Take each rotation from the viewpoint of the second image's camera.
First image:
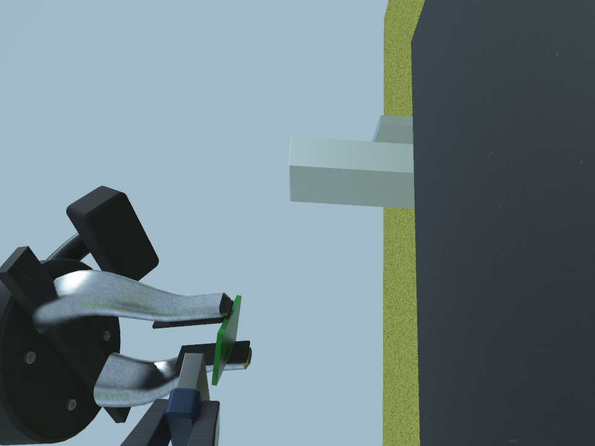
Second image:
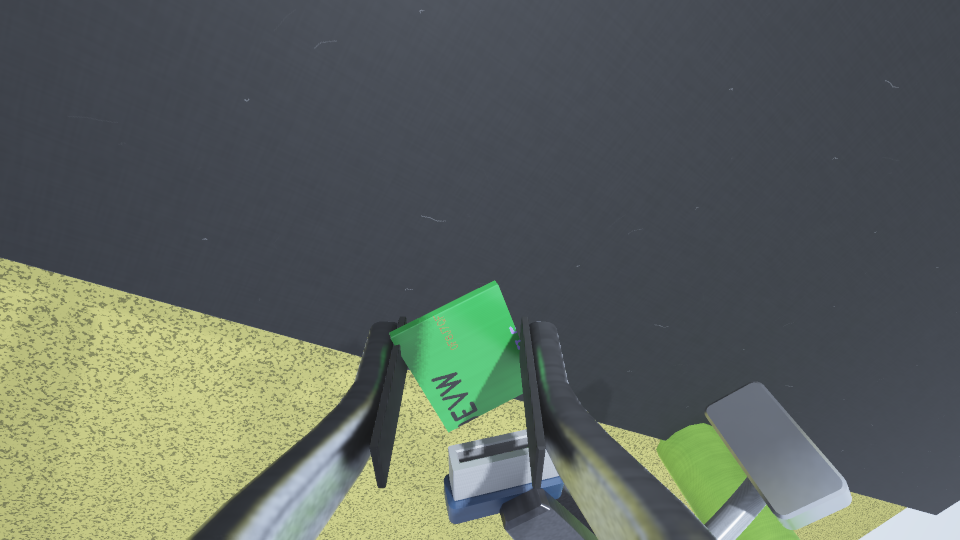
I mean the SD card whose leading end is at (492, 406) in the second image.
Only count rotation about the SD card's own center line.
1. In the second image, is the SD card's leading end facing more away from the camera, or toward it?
away

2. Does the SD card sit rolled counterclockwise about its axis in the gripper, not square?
yes

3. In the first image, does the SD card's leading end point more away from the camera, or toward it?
toward
